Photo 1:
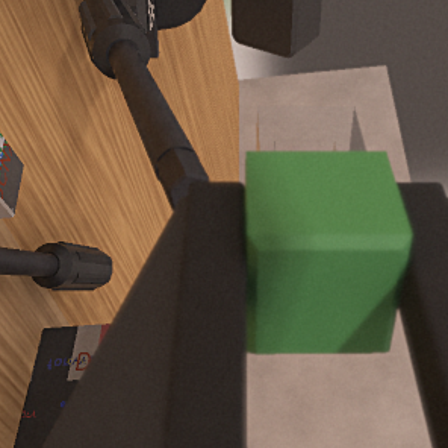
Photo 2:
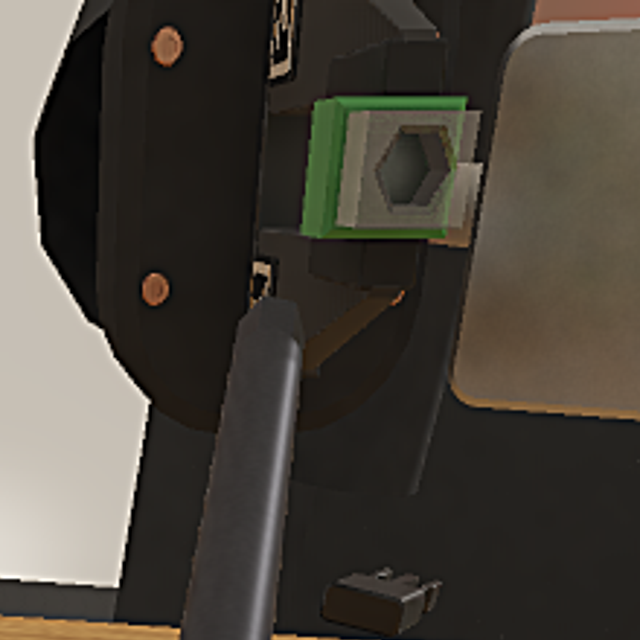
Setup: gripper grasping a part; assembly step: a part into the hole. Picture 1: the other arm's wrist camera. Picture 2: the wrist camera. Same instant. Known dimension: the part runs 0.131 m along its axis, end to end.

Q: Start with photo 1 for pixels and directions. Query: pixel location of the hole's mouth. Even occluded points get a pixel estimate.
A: (302, 150)
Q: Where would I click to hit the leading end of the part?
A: (191, 195)
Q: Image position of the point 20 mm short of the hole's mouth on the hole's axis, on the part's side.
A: (291, 68)
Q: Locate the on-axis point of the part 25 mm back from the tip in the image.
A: (161, 134)
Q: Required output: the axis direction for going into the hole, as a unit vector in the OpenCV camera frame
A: [0.02, 0.56, -0.83]
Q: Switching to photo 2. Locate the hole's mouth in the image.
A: (417, 170)
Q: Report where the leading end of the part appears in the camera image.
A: (272, 327)
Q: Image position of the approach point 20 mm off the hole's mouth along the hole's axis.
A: (471, 171)
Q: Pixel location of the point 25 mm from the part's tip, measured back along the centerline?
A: (256, 429)
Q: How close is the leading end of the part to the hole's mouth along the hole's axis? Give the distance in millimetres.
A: 12.6 mm
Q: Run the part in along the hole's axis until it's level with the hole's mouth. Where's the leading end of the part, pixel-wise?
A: (252, 317)
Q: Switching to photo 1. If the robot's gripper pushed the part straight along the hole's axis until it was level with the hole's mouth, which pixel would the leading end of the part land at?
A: (186, 255)
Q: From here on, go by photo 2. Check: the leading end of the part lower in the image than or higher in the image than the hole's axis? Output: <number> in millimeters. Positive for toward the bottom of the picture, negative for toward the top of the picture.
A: +14.6
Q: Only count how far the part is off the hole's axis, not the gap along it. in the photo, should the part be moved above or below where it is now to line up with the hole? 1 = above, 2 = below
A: 1
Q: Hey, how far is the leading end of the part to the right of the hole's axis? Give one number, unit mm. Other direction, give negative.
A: -17.3
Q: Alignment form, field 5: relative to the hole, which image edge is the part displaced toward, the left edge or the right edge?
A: Left edge
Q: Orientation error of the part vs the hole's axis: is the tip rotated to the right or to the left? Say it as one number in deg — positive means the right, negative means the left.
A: +12
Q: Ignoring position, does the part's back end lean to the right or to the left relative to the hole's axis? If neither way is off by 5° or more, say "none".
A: left
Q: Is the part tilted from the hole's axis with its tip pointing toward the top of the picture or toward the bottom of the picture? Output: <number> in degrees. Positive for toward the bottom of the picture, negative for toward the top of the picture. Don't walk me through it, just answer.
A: -16
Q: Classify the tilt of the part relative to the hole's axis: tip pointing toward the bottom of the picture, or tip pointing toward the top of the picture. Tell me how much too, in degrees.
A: 16° up
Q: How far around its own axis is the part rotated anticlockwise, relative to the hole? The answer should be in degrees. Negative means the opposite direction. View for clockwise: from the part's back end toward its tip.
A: -9
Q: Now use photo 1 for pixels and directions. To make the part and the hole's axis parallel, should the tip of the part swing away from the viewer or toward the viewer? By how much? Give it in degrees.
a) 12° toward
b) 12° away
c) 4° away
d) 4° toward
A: b
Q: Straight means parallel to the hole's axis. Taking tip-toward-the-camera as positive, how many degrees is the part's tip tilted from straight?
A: 12 degrees
